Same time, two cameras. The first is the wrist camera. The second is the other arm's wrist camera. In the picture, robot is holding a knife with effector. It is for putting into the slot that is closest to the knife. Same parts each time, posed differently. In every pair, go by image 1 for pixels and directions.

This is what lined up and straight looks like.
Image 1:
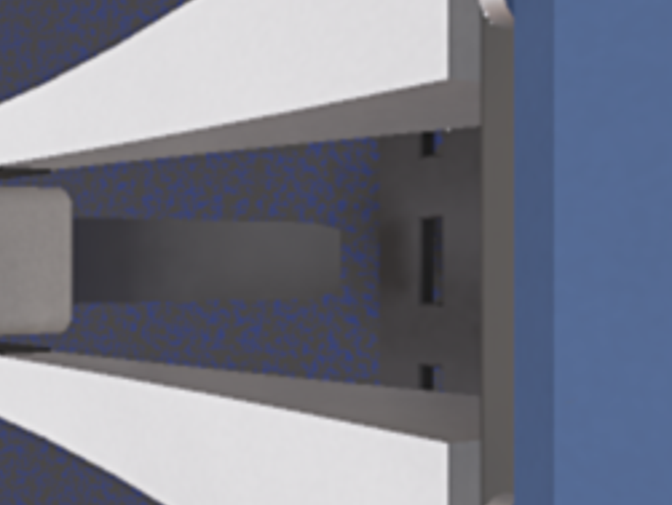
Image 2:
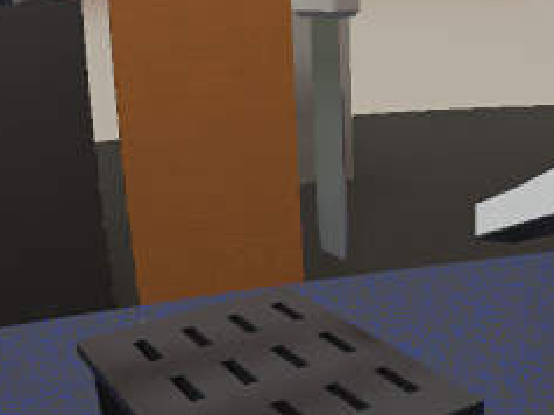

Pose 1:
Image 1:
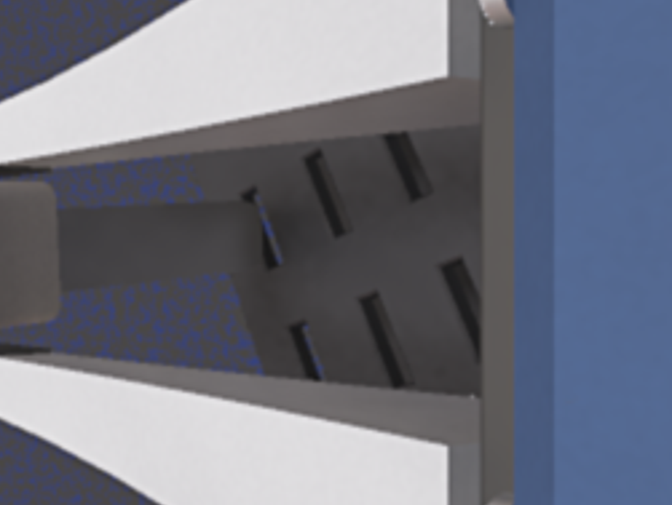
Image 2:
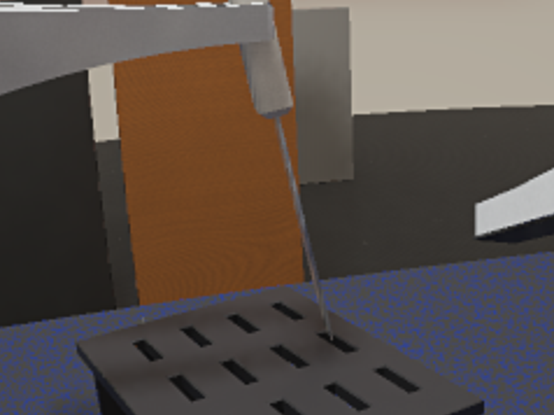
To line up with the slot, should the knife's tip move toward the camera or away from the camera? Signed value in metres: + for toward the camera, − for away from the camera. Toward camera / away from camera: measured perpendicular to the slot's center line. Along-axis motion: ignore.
-0.002

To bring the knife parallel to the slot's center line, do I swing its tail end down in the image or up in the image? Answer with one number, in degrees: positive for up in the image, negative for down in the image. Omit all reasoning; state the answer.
2.9

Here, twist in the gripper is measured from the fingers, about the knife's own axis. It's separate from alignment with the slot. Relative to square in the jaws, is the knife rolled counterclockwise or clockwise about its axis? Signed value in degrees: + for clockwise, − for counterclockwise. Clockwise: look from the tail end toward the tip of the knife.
-0.3

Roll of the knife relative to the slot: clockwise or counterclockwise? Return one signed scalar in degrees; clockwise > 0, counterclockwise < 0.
22.8
